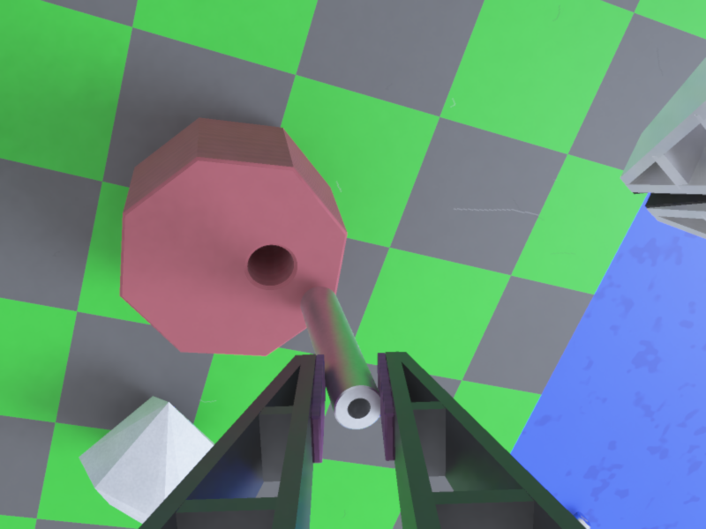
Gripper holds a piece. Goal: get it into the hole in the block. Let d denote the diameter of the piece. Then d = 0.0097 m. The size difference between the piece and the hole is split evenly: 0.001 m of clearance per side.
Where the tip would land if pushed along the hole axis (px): (317, 298)

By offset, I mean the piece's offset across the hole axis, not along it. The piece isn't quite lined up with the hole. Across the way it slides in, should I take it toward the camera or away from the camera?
toward

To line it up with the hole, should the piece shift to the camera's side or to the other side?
the camera's side

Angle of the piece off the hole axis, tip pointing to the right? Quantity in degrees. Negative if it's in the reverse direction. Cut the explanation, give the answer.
-3
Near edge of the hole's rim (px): (266, 246)
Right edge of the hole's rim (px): (293, 262)
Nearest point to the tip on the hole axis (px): (271, 272)
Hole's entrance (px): (271, 267)

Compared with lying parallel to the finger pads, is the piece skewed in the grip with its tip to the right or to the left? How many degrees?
Left, 10 degrees
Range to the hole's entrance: 18.6 cm
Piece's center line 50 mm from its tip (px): (357, 403)
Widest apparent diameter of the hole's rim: 47 px
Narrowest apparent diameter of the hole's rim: 41 px

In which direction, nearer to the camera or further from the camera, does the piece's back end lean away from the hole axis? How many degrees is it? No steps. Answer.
Nearer, 8 degrees
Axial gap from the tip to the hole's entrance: 2.9 mm
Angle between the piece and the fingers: 11 degrees
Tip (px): (319, 303)
